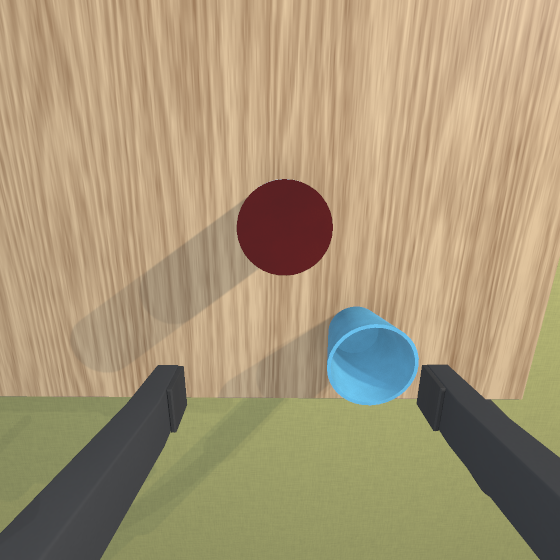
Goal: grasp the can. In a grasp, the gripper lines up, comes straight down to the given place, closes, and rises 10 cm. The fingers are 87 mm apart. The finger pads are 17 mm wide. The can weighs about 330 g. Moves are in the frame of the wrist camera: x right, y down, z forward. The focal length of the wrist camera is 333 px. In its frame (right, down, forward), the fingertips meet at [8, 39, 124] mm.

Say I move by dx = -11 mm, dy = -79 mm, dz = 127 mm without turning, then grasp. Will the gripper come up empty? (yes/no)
no

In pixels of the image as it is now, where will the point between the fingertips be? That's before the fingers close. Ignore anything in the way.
[276, 227]

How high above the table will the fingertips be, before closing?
98 mm

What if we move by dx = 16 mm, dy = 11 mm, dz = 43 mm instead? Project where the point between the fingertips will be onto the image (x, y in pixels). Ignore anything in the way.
[328, 379]

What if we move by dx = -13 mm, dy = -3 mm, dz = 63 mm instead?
[272, 344]
